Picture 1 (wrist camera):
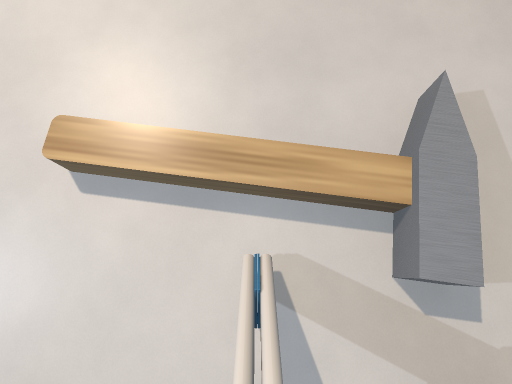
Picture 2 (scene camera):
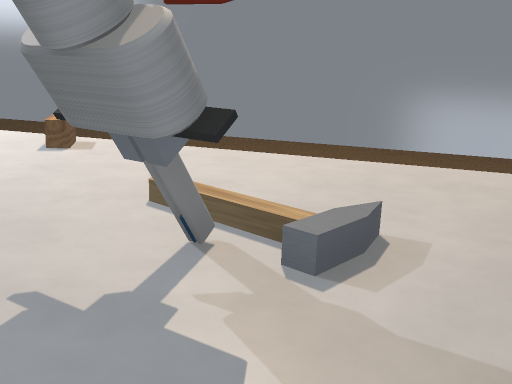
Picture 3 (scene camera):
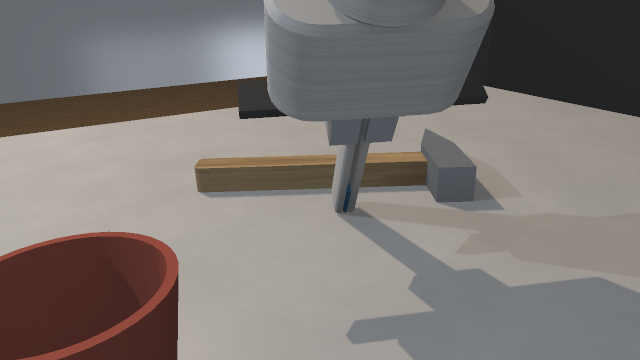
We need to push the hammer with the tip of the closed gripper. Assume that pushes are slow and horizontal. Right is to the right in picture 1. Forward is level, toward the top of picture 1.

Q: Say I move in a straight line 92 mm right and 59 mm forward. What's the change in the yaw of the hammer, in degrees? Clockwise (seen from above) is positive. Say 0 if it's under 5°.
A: 31

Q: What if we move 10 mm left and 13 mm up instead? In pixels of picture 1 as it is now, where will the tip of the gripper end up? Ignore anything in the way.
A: (236, 270)
